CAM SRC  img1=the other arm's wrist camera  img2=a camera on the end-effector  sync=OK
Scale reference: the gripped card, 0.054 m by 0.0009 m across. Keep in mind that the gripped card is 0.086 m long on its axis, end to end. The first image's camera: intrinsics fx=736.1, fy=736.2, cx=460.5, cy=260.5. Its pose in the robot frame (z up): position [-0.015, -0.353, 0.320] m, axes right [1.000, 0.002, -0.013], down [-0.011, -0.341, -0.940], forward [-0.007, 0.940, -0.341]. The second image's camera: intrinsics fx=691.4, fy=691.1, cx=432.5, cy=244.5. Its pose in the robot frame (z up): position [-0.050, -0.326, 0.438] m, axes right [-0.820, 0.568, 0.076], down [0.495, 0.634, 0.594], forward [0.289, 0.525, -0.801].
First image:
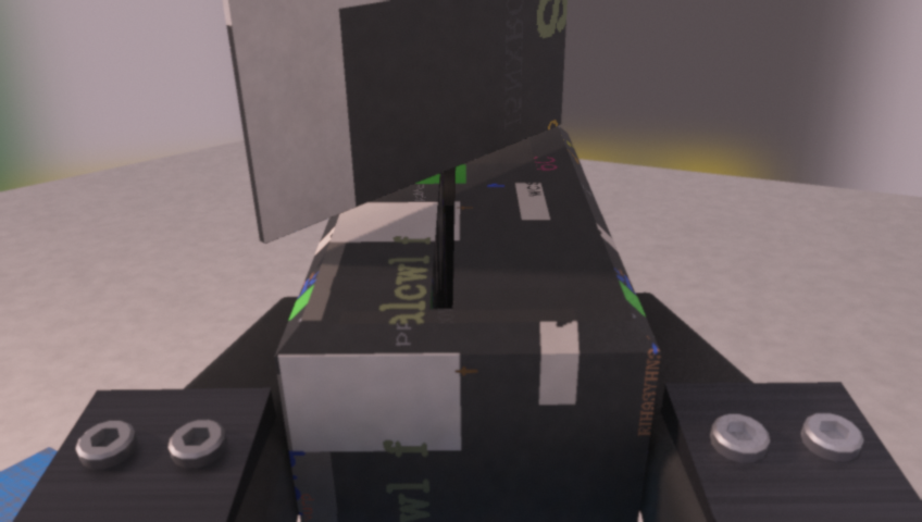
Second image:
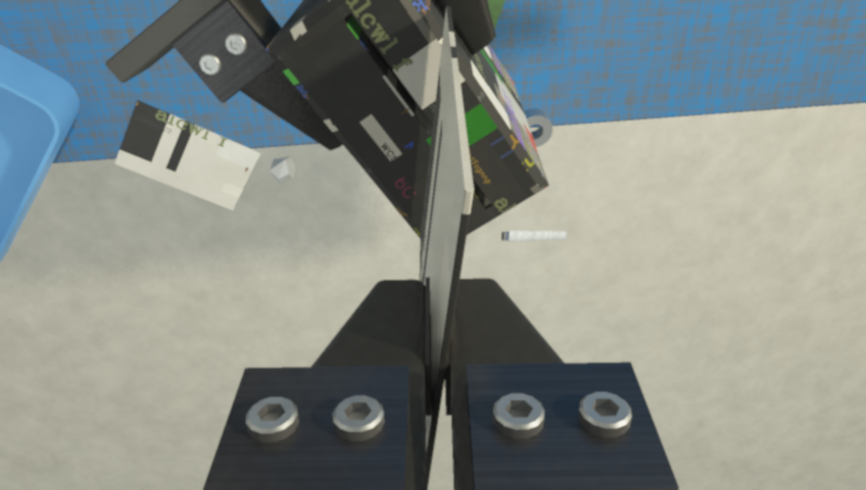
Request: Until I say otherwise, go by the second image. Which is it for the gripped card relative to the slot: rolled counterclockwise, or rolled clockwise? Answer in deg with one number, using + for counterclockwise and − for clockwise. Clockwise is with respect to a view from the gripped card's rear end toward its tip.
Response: -41.2
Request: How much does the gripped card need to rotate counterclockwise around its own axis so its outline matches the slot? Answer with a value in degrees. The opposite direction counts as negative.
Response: +41.2
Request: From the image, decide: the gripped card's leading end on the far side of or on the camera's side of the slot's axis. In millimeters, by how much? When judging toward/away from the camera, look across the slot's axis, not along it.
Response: far side, 1.7 mm
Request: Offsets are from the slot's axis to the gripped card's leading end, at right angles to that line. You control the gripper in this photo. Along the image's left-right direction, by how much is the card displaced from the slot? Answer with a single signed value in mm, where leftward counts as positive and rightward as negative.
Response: -2.5 mm
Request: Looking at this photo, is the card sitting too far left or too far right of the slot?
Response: It's sitting too far right.
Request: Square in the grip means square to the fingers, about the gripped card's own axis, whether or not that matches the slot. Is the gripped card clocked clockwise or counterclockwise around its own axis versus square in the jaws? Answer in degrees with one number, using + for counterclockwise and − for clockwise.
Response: -7.1
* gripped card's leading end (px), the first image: (438, 173)
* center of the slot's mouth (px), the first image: (446, 196)
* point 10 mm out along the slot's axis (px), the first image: (444, 118)
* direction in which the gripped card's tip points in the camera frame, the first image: [0.01, 0.89, 0.46]
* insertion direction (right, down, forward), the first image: [0.01, 0.89, 0.46]
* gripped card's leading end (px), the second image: (434, 129)
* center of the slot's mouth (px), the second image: (423, 119)
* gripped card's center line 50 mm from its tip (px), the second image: (436, 241)
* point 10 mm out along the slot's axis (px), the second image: (422, 135)
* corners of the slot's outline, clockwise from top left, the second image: (343, 20), (351, 13), (492, 204), (484, 209)
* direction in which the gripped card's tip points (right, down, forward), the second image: [0.00, -0.51, 0.86]
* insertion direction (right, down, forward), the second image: [0.00, -0.51, 0.86]
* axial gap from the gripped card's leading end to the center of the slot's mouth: 2.0 mm
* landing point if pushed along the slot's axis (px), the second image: (434, 126)
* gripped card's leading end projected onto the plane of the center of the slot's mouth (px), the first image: (439, 187)
